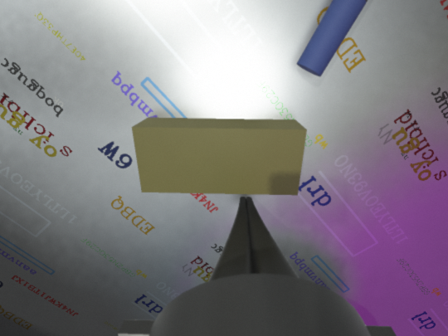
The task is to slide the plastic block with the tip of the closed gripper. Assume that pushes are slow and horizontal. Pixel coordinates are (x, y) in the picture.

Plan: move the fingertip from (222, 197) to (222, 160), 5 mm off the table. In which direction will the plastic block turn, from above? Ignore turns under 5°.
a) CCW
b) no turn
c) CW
b
